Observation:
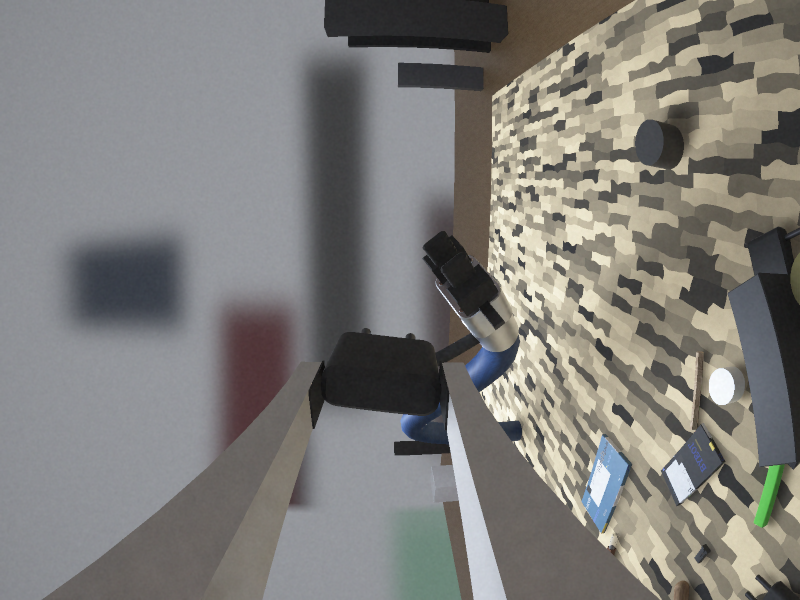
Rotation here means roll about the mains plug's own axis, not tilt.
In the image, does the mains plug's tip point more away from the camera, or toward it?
away
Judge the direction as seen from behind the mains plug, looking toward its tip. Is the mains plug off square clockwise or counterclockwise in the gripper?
clockwise
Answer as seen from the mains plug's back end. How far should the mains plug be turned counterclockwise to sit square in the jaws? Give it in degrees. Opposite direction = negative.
7
